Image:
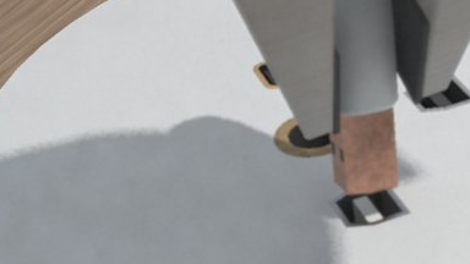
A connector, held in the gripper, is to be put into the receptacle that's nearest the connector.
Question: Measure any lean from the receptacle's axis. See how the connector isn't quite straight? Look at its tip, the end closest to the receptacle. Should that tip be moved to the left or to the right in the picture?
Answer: Right
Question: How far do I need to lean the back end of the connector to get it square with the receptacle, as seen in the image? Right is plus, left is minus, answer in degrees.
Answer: -2°
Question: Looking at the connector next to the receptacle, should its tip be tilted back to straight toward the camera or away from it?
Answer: Its tip should be tilted back away from the camera.
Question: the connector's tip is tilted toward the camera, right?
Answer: yes
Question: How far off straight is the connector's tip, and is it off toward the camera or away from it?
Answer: 14°, toward the camera
